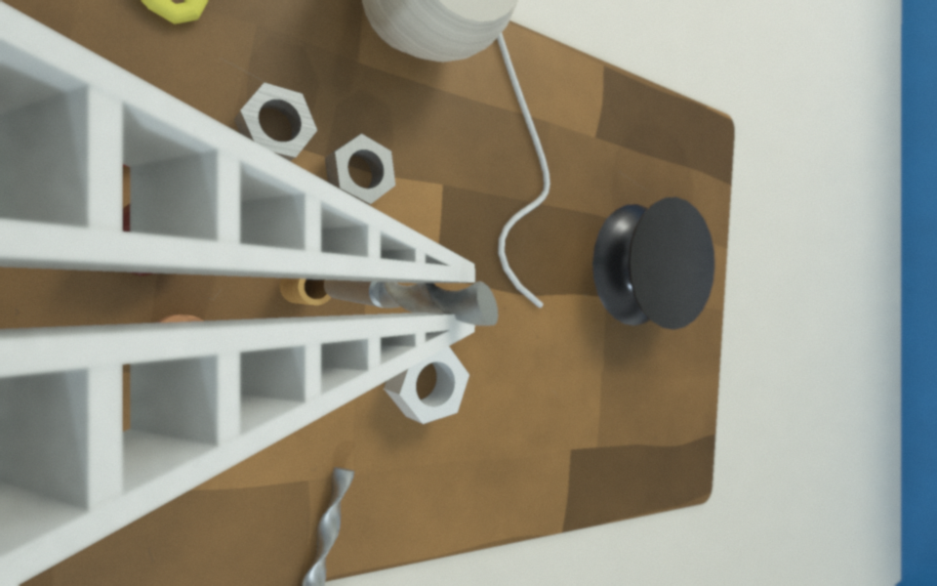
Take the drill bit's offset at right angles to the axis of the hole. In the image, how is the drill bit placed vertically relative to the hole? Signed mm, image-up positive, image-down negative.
+1 mm

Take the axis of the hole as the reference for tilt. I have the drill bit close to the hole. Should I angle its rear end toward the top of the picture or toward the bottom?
Top

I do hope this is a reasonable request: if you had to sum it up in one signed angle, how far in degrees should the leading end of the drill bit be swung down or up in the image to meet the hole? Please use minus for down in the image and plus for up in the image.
-2°
